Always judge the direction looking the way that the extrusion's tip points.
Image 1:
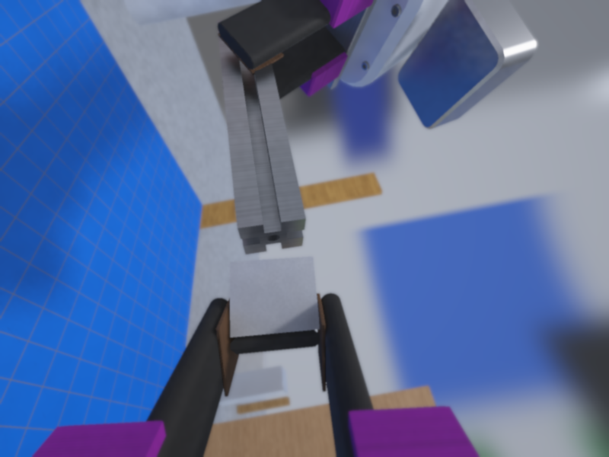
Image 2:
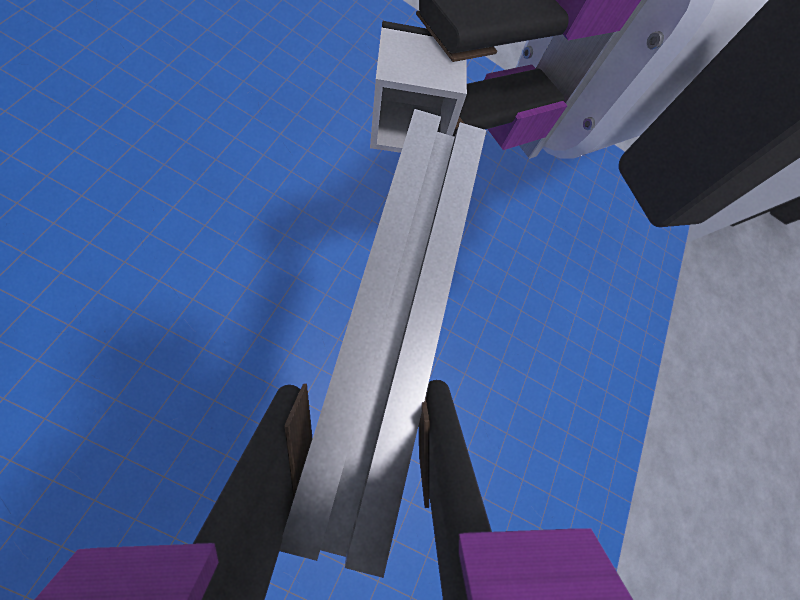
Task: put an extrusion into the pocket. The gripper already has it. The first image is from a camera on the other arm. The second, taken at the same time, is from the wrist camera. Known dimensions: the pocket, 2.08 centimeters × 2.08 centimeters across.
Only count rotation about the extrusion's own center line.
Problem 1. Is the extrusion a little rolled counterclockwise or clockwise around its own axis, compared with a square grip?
Clockwise
